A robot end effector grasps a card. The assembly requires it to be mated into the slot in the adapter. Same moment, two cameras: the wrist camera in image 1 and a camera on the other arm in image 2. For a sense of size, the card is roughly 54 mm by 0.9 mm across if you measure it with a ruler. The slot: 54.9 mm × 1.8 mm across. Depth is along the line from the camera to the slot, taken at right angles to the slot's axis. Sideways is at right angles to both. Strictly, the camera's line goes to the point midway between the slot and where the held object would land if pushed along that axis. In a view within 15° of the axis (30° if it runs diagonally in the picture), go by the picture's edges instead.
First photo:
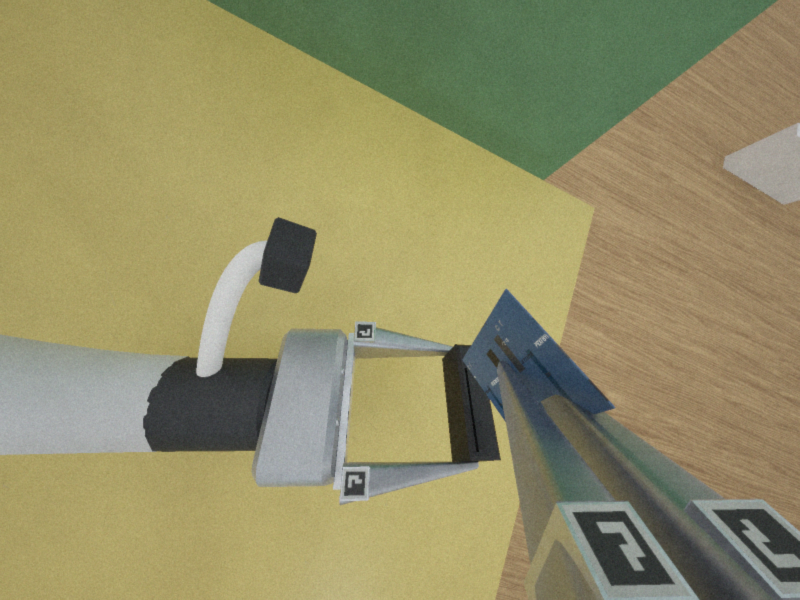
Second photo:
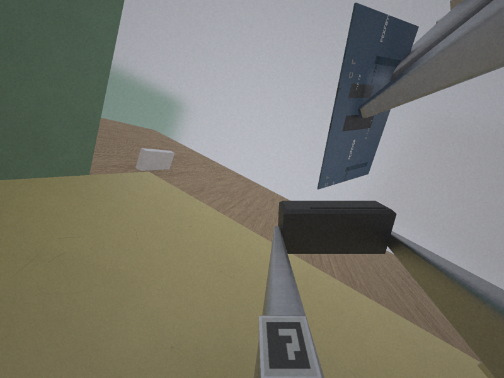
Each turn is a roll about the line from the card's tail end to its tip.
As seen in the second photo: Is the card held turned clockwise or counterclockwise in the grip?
counterclockwise
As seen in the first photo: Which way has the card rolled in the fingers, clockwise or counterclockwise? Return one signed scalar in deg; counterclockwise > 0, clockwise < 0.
28
